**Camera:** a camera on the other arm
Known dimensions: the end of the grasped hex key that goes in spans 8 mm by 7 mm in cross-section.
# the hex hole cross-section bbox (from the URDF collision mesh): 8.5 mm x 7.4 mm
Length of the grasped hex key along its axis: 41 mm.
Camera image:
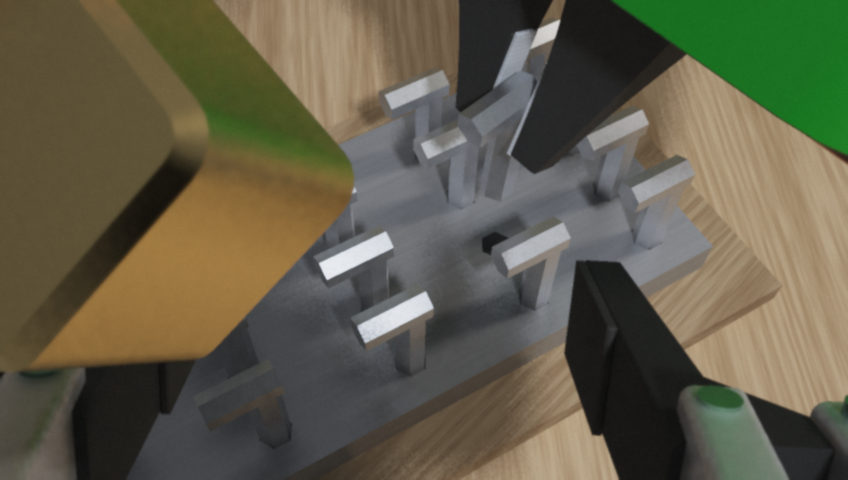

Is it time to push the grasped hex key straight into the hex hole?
No. Tilt the grasped hex key's tail end 3 deg left and 5 deg away from the camera, pivoting on its tip. Roll it 11 deg clockwise, as seen from its tail end. Move the grasped hex key 0.18 cm right and 0.15 cm away from the camera. Then push it straight in.
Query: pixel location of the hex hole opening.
(495, 244)
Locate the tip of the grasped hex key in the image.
(496, 188)
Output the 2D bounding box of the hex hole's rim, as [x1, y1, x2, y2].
[481, 232, 510, 257]
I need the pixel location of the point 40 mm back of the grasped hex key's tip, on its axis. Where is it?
(518, 88)
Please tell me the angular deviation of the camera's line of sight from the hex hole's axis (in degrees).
32 deg
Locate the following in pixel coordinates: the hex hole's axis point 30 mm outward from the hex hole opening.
(505, 178)
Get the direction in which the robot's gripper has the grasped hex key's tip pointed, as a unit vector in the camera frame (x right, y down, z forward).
[-0.04, 0.45, 0.89]
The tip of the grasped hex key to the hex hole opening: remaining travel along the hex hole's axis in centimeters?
2.75 cm
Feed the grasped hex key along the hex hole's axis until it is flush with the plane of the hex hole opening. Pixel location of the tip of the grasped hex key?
(488, 248)
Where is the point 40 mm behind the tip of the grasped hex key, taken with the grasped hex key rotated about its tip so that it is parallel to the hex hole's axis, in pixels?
(511, 73)
